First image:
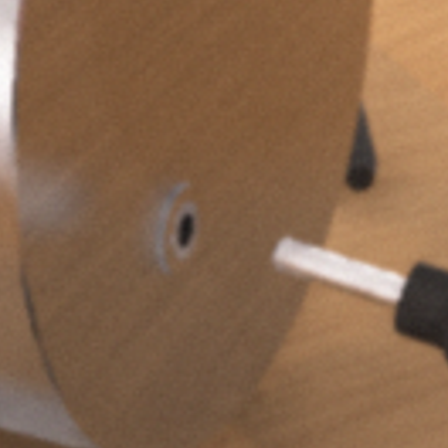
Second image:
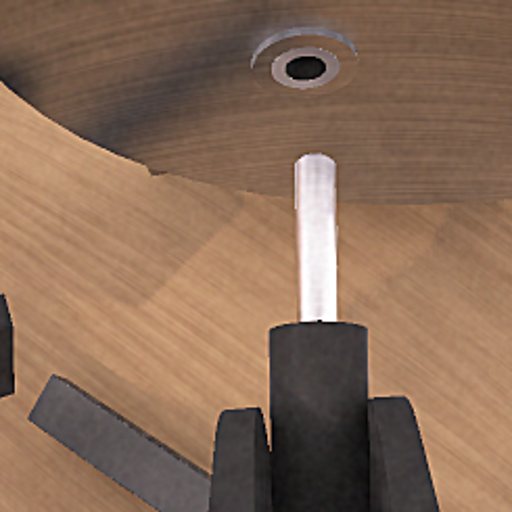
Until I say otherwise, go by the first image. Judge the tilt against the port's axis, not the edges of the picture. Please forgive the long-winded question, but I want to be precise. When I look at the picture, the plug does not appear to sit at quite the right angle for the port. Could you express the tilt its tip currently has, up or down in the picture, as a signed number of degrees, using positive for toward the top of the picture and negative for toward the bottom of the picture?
+5.4°

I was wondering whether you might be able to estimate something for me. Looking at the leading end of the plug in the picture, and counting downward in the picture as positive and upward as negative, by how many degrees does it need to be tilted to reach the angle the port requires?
+5.4°
